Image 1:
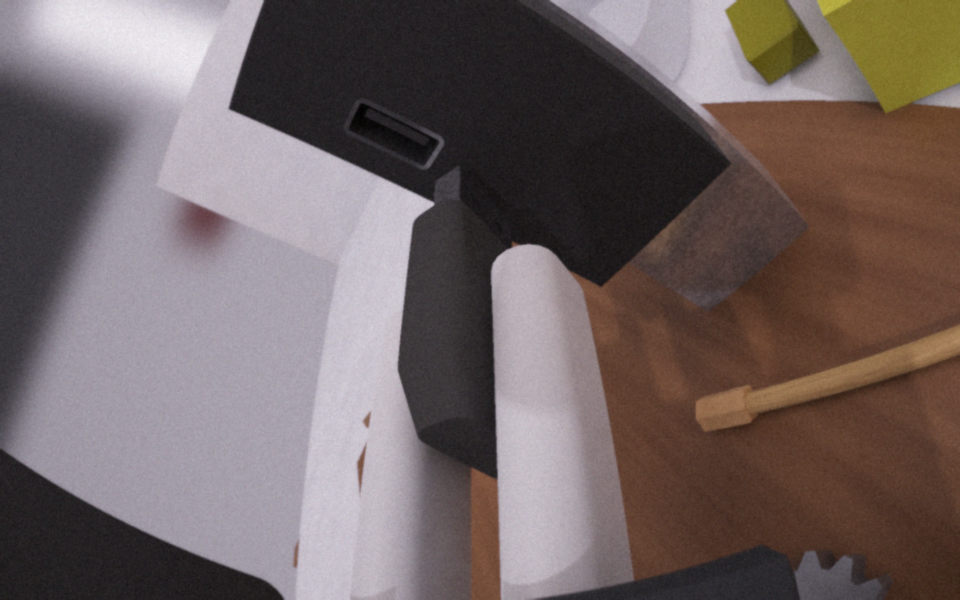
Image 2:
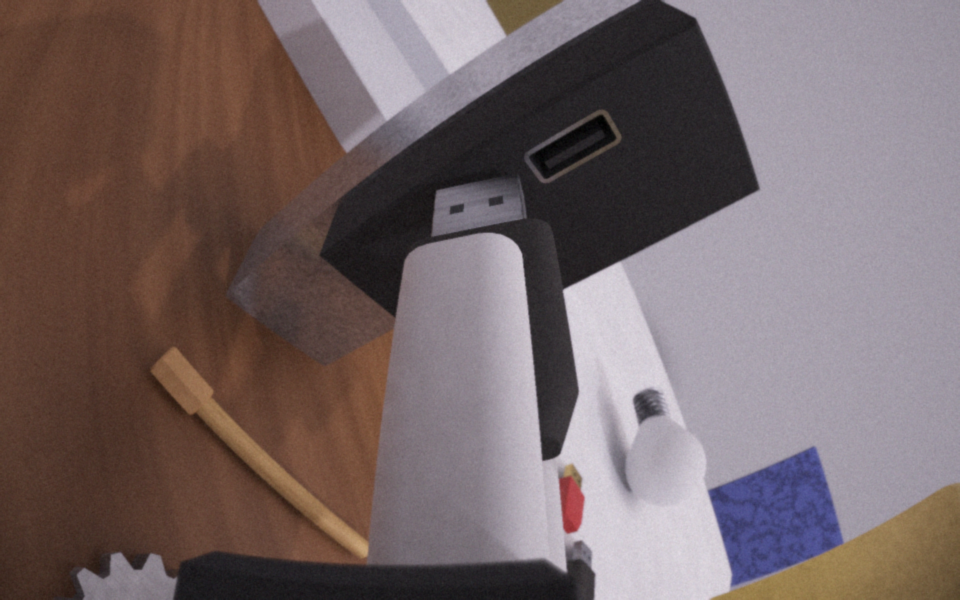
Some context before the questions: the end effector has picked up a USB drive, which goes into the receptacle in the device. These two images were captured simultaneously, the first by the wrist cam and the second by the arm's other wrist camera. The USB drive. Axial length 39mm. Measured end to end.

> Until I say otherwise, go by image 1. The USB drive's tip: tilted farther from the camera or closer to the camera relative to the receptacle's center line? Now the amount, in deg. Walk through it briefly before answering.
If it were straight, the USB drive would be seen about 34° from end-on
It's seen about 33° from end-on
Its tail end leans 34 - 33 = 1° closer to the camera, so its tip points farther from the camera
=> 1° farther
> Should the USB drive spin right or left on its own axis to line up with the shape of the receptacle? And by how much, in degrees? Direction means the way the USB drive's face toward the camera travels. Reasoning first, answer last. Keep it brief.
Across its tip, its midline runs from (460, 208) to (485, 192)
Matched to the receptacle, that would run from (465, 211) to (481, 189)
So it's rolled about 22° right
=> 22° left
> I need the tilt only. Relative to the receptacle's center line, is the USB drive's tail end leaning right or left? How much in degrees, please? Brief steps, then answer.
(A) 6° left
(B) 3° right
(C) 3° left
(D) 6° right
Tip at (473, 200)
30 mm back along its center line: (481, 371)
If it were straight, that would be at (465, 374)
The difference has a component of 14.5 px right
At about 10.04 px/mm, that's 14.5 / 10.04 = 1.4 mm
Its tail end leans asin(1.4 / 30) = 3° that way, so its tip points left
=> B
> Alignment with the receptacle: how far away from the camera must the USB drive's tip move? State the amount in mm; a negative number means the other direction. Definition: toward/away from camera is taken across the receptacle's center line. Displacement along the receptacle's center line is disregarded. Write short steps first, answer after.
Image 1: tip at (473, 200), receptacle at (393, 134)
Image 2: tip at (480, 193), receptacle at (572, 147)
Let g be the gap along the axis, d the offset away from image 1's camera, and s the offset to the right in image 1
s ≈ 12.8 mm
In image 1 it looks 5.0 mm out along the axis: 0.47 g + 0.86 d - 0.18 s = 5.0
In image 2 it looks 1.3 mm out along the axis: 0.48 g - 0.76 d + 0.43 s = 1.3
Solving: g = 2.5 mm, d = 7.1 mm
=> -7.1
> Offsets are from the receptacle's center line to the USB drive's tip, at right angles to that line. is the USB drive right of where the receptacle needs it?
yes
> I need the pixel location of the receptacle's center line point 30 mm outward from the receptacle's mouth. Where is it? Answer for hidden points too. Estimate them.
(341, 286)
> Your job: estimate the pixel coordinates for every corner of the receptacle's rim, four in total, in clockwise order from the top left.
(360, 101), (440, 140), (424, 166), (347, 129)
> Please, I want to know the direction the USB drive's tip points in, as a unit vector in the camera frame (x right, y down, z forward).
[-0.04, -0.71, 0.70]
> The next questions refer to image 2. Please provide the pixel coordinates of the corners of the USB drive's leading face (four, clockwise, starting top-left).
(435, 189), (518, 172), (524, 197), (444, 213)
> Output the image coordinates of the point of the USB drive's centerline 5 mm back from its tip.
(480, 214)
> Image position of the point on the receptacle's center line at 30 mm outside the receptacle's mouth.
(626, 295)
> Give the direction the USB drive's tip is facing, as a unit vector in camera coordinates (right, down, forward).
[-0.01, -0.74, 0.67]
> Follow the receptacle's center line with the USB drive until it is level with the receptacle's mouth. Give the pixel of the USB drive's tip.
(479, 185)
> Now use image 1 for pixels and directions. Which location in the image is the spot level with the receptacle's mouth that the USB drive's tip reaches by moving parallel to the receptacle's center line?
(473, 191)
